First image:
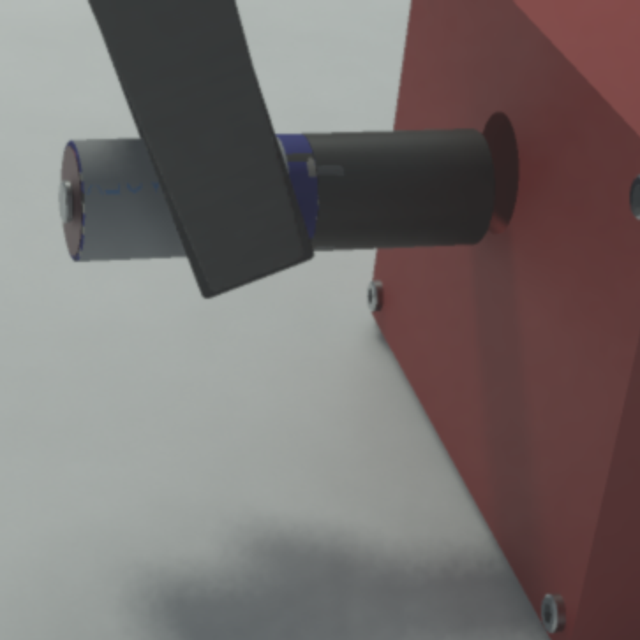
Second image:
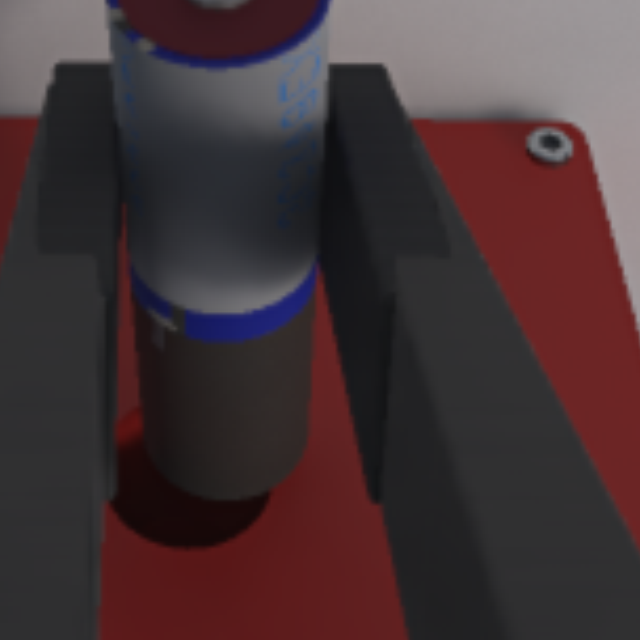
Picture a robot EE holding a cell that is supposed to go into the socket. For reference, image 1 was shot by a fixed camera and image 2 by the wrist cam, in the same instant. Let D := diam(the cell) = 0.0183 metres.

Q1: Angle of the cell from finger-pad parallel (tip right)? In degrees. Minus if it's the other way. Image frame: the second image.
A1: 3
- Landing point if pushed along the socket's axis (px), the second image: (224, 435)
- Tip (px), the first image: (474, 186)

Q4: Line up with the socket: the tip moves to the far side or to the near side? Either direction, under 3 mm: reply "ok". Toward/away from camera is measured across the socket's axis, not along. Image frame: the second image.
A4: Near side
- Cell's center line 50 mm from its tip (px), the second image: (220, 113)
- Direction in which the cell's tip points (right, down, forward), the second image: [0.05, 0.71, 0.70]
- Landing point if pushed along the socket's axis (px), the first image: (484, 186)
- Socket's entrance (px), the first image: (497, 173)

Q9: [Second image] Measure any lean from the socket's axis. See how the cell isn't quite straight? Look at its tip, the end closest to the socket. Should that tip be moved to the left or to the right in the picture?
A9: Left

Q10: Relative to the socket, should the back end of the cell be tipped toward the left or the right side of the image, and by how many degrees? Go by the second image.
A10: Toward the right side, 3 degrees
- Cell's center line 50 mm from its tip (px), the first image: (167, 197)
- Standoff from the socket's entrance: 0.002 m
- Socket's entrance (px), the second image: (187, 468)
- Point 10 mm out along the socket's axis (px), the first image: (435, 173)
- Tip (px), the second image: (225, 426)
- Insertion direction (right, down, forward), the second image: [0.00, 0.71, 0.70]
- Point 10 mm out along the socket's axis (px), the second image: (189, 417)
